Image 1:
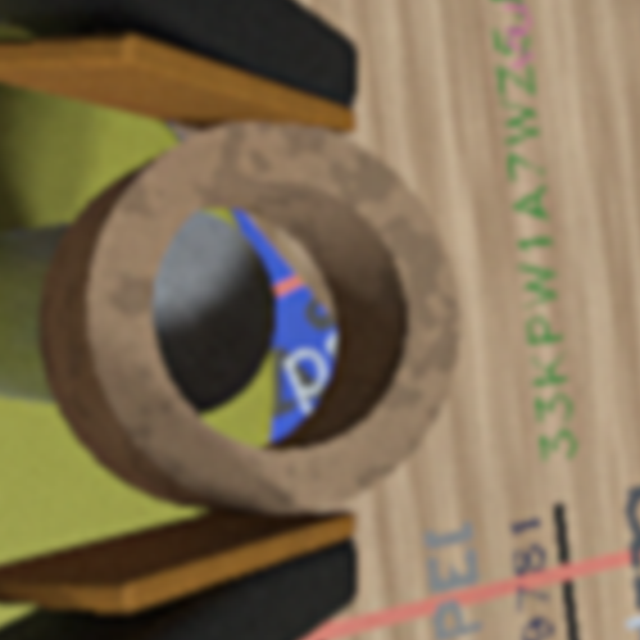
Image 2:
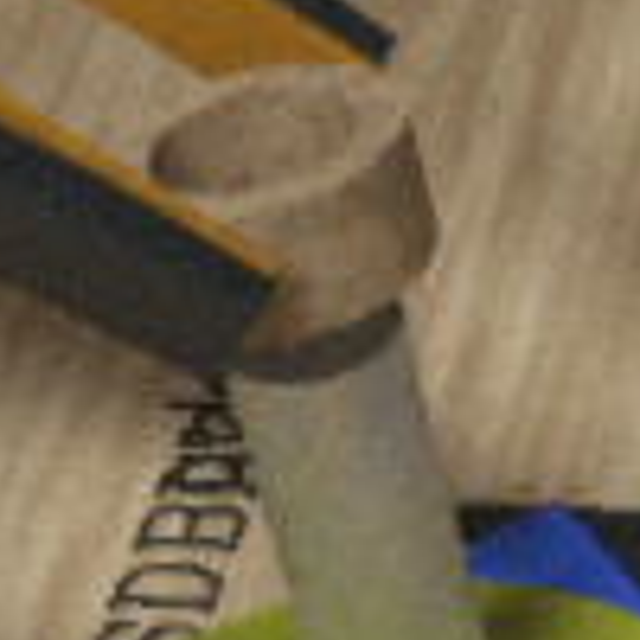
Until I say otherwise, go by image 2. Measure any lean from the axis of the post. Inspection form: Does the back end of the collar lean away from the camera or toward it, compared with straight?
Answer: The back end leans 6° away from the camera.
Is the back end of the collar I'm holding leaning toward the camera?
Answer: No.
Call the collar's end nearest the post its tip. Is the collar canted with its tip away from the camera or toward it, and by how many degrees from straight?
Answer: Tip toward the camera, 6°
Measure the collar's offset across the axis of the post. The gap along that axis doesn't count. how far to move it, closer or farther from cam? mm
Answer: farther, 1.3 mm
